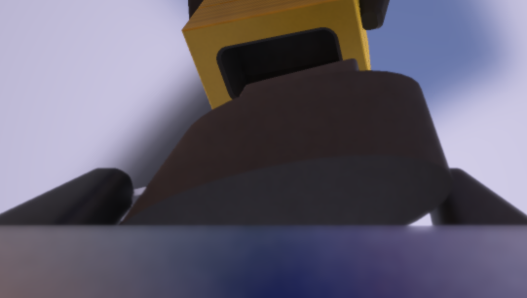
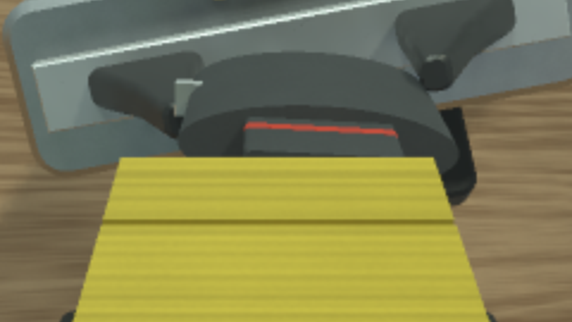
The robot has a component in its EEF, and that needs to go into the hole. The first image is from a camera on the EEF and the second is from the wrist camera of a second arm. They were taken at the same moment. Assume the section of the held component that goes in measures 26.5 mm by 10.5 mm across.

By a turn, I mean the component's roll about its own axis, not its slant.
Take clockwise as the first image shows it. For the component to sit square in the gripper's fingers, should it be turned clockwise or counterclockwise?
Clockwise
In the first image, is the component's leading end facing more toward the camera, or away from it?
Away
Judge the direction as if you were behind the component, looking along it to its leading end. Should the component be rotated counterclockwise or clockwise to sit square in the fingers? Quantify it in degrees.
Clockwise, 14 degrees
